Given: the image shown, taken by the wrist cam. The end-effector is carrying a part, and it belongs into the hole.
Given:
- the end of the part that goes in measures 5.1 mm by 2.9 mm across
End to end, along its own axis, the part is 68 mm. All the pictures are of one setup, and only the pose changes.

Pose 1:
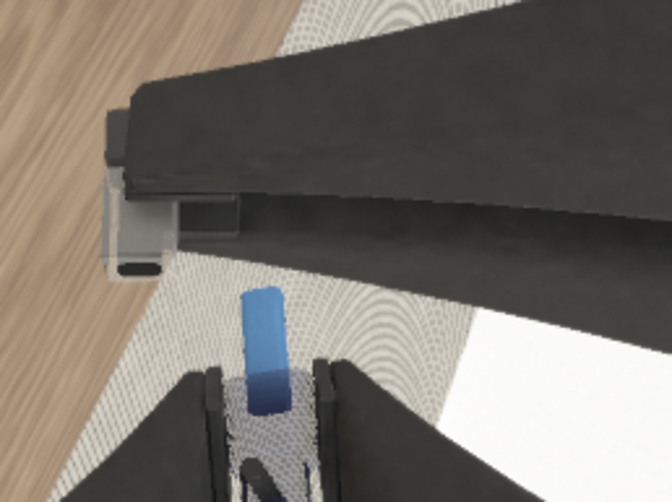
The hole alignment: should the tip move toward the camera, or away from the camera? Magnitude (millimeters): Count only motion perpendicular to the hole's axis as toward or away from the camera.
Away, 7.7 mm
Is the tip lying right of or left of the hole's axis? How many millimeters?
Right, 15.3 mm
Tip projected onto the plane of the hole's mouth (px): (260, 238)

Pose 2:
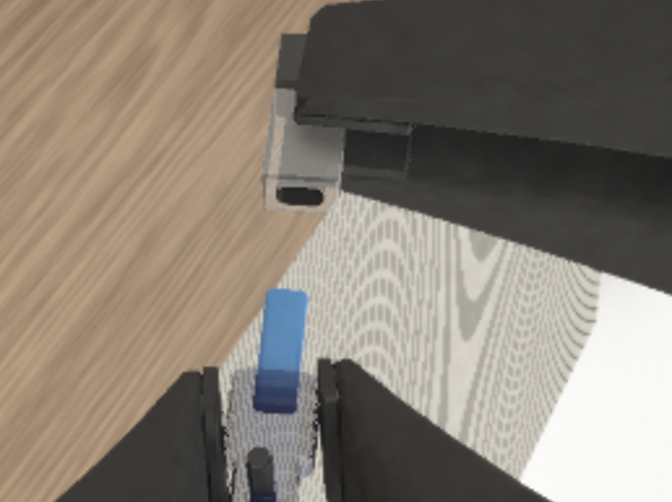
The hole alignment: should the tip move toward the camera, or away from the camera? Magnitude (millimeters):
Toward, 6.0 mm
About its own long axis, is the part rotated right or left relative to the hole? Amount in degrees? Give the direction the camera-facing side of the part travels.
Left, 1°
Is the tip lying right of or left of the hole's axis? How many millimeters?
Left, 0.1 mm
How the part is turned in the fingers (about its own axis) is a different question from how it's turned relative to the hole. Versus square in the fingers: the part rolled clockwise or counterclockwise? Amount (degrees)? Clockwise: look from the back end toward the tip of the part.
0°
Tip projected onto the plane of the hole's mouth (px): (295, 225)

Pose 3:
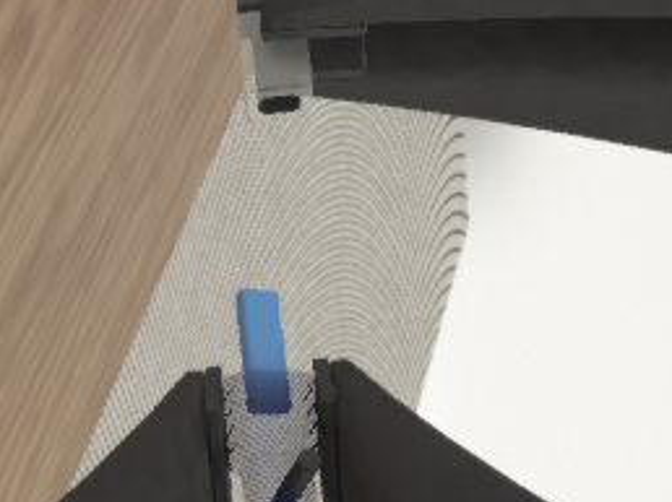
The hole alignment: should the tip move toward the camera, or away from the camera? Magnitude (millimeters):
Away, 6.8 mm
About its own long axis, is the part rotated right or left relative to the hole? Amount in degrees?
Right, 16°
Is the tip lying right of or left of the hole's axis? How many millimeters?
Left, 5.1 mm
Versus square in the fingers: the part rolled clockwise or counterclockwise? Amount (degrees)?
Clockwise, 16°
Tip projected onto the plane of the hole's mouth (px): (238, 76)

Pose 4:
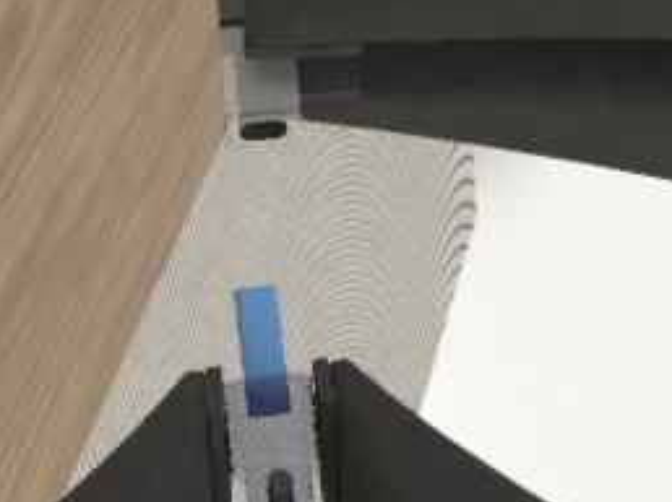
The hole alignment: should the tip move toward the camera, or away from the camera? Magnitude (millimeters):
Toward, 5.0 mm
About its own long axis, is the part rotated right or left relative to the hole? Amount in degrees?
0°
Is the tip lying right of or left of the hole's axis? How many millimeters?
Left, 2.5 mm
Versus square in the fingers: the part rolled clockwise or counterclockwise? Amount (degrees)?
0°
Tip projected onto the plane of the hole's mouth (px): (245, 156)

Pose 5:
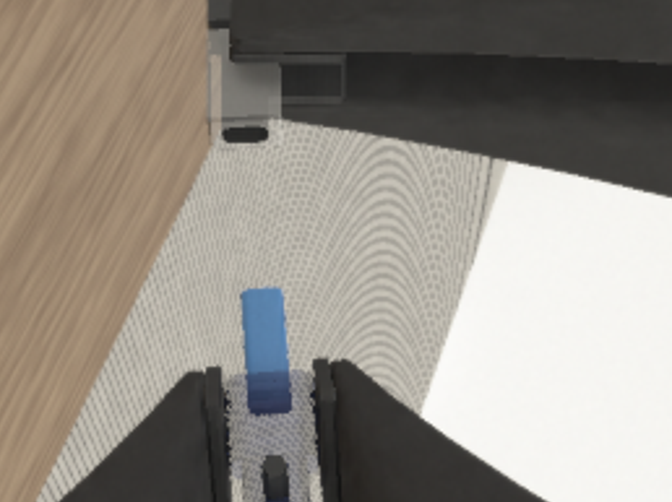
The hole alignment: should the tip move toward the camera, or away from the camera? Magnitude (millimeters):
Toward, 3.0 mm
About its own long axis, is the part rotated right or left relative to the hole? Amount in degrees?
0°
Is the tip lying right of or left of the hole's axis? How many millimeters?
Right, 1.7 mm
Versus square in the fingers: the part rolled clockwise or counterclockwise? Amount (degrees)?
0°
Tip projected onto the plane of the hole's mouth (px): (259, 148)

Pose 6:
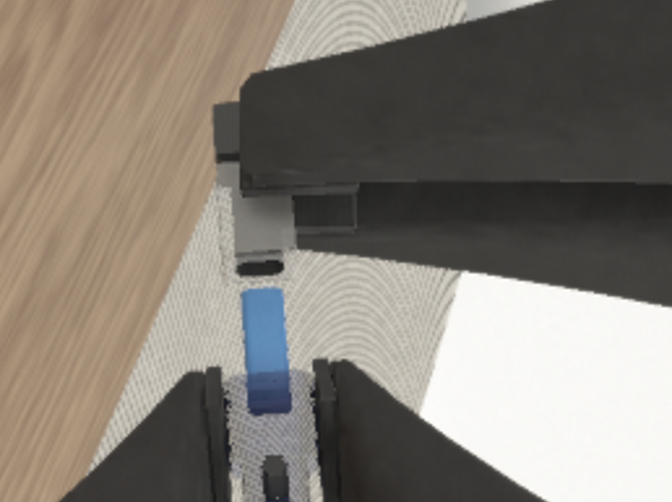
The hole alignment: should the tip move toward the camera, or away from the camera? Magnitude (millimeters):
0.0 mm
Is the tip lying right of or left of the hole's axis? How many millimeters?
0.0 mm
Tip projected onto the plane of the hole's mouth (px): (259, 268)

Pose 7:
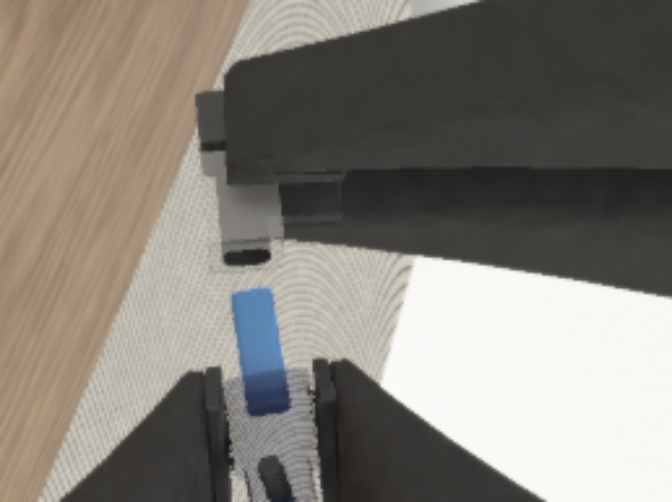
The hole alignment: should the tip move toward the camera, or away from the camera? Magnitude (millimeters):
Toward, 2.0 mm
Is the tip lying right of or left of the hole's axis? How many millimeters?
Right, 0.1 mm
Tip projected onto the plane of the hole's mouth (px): (248, 266)

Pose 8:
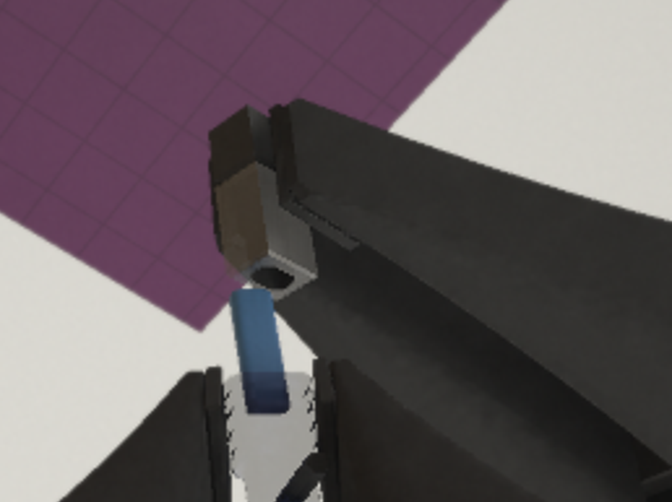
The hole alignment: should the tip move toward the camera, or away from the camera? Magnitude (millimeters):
Toward, 0.3 mm
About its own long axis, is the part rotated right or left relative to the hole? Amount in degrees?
Left, 32°
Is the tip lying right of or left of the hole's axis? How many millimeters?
Left, 3.0 mm
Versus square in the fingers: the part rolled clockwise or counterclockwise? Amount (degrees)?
Clockwise, 19°
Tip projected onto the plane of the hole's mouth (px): (248, 283)
